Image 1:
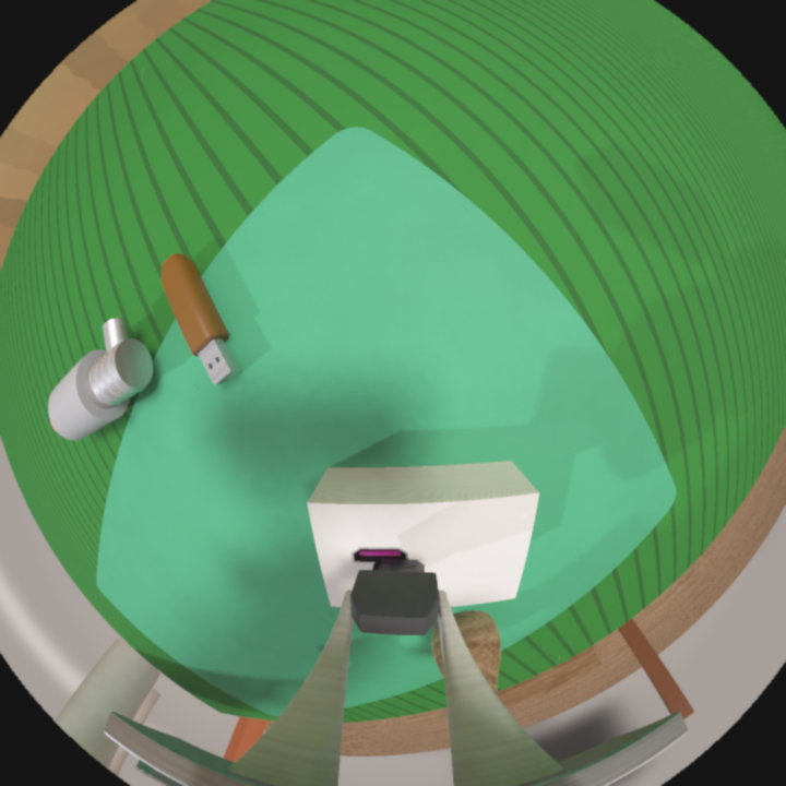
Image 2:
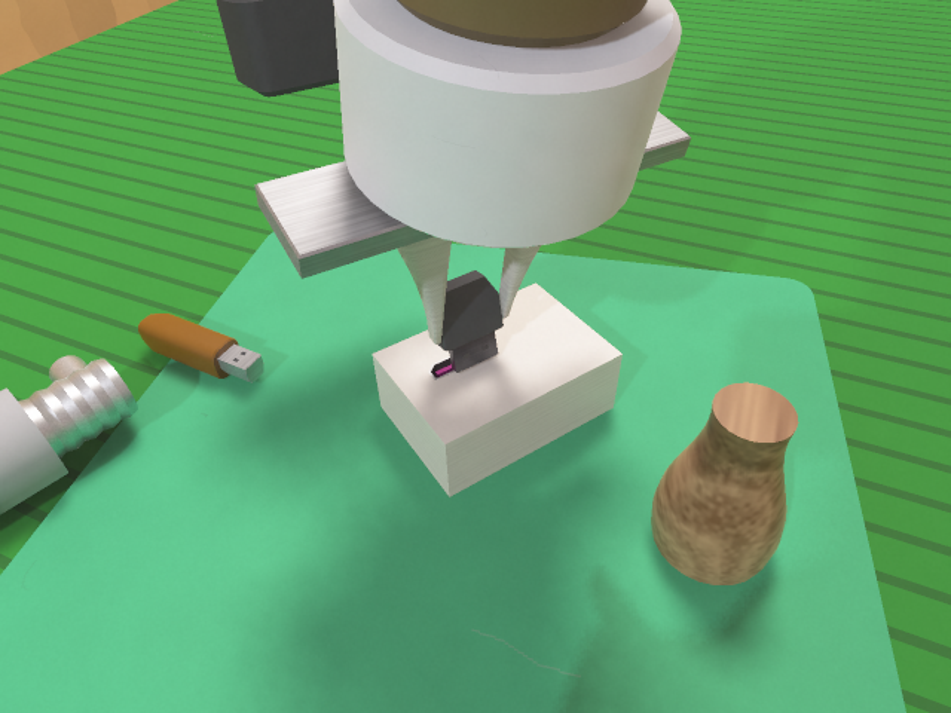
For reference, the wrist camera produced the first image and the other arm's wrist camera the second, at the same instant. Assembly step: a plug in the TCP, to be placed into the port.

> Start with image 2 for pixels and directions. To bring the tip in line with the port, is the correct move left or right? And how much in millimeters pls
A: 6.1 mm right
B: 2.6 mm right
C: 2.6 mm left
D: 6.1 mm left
D
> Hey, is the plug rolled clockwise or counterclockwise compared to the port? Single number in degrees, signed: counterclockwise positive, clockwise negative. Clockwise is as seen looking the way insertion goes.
-2.4
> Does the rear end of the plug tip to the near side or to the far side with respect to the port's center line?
Far side
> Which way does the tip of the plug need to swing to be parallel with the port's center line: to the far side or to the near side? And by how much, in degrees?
9.9° to the far side
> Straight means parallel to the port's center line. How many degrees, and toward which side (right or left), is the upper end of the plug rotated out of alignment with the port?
7.4° to the left
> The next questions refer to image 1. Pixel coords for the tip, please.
[399, 565]
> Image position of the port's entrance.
[379, 555]
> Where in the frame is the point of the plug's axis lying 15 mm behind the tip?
[395, 596]
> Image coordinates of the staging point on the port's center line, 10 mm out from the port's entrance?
[376, 580]
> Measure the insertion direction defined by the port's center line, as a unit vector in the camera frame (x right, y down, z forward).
[0.03, -0.17, 0.98]
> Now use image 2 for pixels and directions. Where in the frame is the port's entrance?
[453, 363]
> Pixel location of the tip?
[474, 360]
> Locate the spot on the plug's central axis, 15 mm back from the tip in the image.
[465, 316]
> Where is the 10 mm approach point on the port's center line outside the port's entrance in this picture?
[451, 337]
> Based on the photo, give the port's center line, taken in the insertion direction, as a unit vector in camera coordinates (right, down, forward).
[0.04, 0.73, 0.68]
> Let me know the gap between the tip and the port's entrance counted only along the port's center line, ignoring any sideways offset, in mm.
0.7
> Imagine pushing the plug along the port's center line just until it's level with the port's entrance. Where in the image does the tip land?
[474, 362]
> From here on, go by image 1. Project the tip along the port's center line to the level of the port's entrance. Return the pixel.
[399, 563]
